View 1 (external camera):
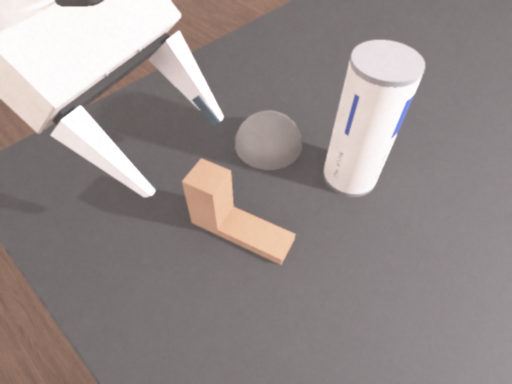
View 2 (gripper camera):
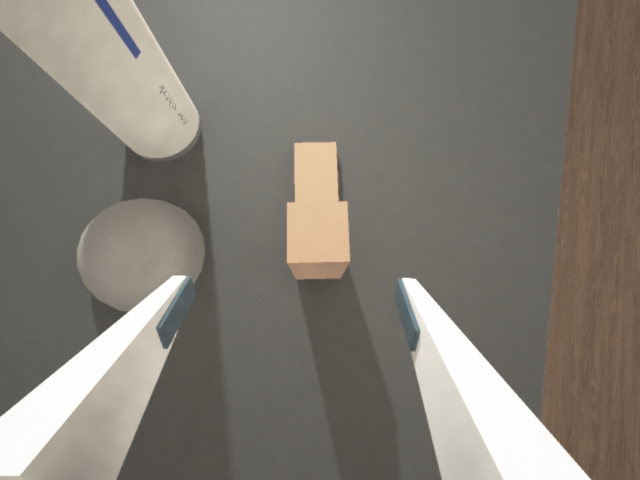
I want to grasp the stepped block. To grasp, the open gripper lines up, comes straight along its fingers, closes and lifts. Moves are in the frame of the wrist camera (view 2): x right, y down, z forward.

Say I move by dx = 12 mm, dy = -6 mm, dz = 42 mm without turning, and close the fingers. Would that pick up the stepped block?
Yes.
